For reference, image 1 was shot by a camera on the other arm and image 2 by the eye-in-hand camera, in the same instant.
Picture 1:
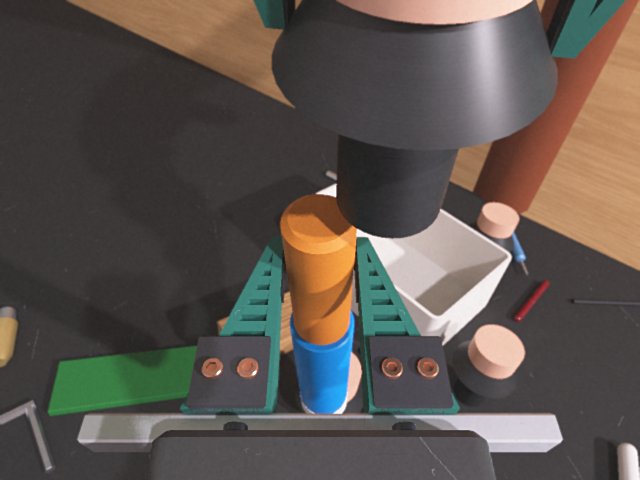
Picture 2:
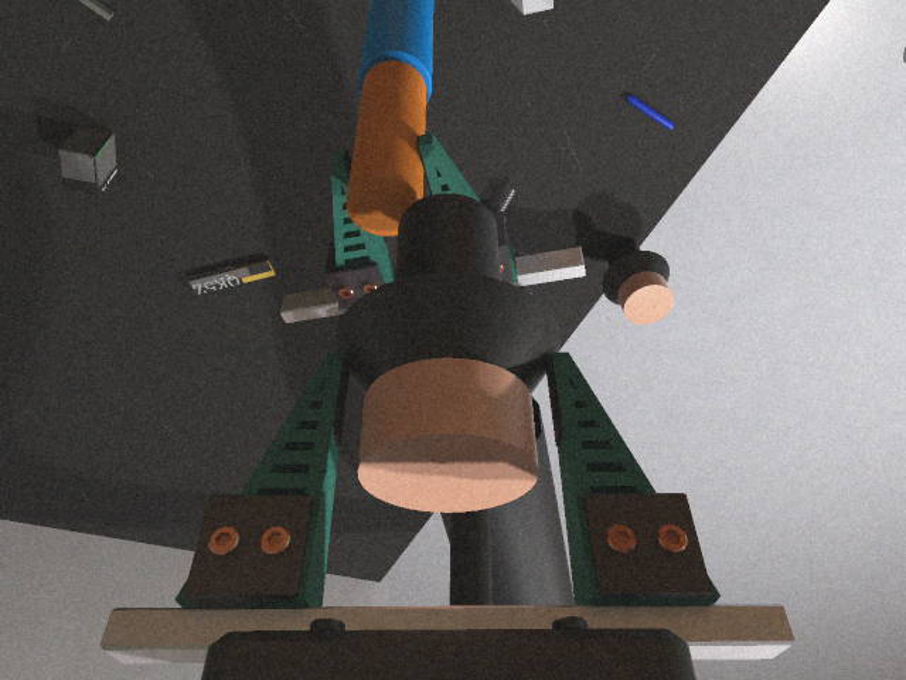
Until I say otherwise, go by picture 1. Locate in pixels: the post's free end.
(318, 217)
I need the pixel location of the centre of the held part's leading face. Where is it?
(388, 197)
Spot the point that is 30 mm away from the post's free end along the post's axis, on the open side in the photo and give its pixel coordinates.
(316, 123)
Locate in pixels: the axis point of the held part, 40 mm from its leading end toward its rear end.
(413, 36)
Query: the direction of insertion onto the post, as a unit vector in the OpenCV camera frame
[0.02, 0.59, 0.80]
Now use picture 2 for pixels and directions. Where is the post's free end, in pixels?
(383, 213)
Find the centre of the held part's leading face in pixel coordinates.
(447, 231)
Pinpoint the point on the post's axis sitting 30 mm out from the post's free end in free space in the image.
(376, 300)
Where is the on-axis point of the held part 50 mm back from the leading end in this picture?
(448, 402)
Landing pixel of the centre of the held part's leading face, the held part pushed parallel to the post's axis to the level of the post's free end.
(447, 207)
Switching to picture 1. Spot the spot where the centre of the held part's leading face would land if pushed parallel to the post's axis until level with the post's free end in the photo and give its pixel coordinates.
(384, 221)
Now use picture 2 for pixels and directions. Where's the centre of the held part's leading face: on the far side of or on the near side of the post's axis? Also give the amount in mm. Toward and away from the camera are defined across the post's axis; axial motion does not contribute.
Near side, 3.3 mm
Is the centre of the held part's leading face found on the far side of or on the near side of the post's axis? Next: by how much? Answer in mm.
Near side, 3.3 mm
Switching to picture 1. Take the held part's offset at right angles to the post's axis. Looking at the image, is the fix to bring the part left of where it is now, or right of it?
The fix is to bring it left.
